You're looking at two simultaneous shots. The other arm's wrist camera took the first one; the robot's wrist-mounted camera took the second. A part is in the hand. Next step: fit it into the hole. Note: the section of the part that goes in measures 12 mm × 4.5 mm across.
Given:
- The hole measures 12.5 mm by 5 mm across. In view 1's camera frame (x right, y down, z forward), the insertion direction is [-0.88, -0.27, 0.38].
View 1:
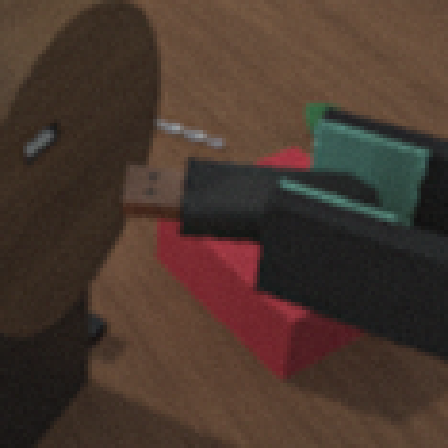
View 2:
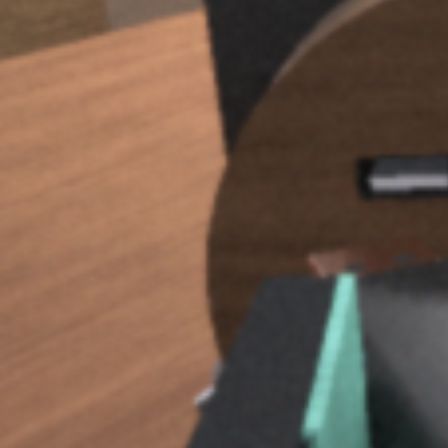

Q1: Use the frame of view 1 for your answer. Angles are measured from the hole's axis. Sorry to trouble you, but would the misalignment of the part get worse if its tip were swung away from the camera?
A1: No

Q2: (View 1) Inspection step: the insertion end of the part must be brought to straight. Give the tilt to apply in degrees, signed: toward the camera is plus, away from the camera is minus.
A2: -18°

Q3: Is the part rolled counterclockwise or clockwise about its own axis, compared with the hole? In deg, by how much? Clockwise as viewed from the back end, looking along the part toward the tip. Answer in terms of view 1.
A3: 0°

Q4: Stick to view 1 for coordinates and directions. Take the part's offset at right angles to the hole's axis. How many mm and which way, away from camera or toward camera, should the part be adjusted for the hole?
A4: 1.2 mm away from the camera.

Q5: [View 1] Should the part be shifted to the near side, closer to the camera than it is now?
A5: No

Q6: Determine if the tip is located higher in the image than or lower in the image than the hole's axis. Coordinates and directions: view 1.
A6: Lower
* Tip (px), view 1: (124, 190)
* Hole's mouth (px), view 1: (42, 142)
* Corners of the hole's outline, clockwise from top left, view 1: (26, 146), (58, 118), (58, 137), (26, 165)
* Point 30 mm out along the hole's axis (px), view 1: (166, 186)
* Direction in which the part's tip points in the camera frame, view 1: [-0.99, -0.10, 0.04]
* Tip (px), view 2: (365, 263)
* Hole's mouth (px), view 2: (409, 177)
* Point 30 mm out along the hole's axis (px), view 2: (387, 276)
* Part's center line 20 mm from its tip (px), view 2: (426, 342)
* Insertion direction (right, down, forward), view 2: [0.01, -0.45, 0.89]
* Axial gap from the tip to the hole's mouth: 22.1 mm
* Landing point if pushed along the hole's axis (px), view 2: (384, 193)
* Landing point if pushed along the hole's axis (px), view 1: (34, 156)
